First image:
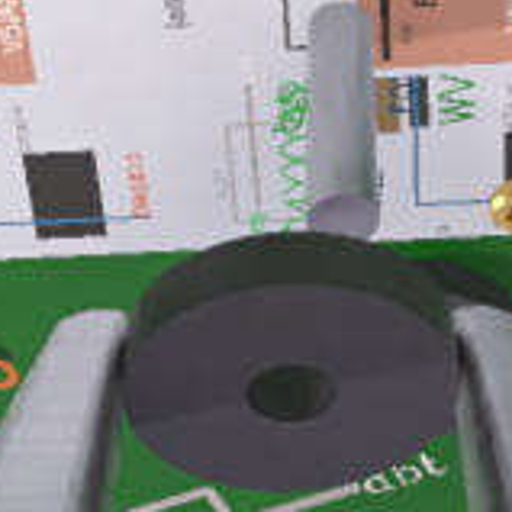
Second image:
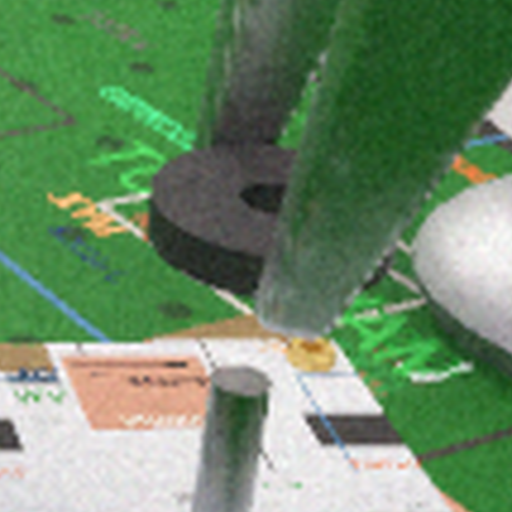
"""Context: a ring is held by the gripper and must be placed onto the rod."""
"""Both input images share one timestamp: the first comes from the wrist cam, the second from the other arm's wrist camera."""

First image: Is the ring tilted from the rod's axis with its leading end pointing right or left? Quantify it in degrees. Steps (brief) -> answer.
Leading end at (291, 336)
10 mm back along its center line: (292, 452)
If it were straight, that would be at (289, 448)
The difference has a component of 2.3 px right
At about 13.66 px/mm, that's 2.3 / 13.66 = 0.2 mm
Its rear end leans asin(0.2 / 10) = 1° that way, so its leading end points left
Answer: 1° left

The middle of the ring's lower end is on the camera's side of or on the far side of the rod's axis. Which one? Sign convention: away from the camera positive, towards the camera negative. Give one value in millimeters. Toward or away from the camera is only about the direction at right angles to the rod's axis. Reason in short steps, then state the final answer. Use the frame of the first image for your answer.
The first image: leading end at (291, 336), rod at (342, 220)
The second image: leading end at (269, 242), rod at (241, 379)
Let g be the gap along the axis, d the offset away from the first image's camera, and s the offset to the right in the first image
s ≈ -4.2 mm
In the first image it looks 8.6 mm out along the axis: 0.73 g + 0.68 d + 0.01 s = 8.6
In the second image it looks 14.4 mm out along the axis: 0.87 g - 0.16 d - 0.46 s = 14.4
Solving: g = 13.9 mm, d = -2.2 mm
Answer: -2.2

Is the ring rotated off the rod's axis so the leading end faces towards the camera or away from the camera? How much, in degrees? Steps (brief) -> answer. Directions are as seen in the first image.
Leading end at (291, 336)
10 mm back along its center line: (292, 452)
If it were straight, that would be at (289, 448)
The difference has a component of 4.2 px away from the camera
At about 8.7 px/mm, that's 4.2 / 8.7 = 0.5 mm
Its rear end leans asin(0.5 / 10) = 3° that way, so its leading end points towards the camera
Answer: 3° towards
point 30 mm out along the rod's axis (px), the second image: (281, 116)
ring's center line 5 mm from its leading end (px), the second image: (273, 199)
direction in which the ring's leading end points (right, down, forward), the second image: [-0.02, 0.93, 0.37]
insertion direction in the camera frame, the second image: [-0.06, 0.93, 0.35]
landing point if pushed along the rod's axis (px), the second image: (251, 358)
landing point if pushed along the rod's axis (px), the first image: (294, 203)
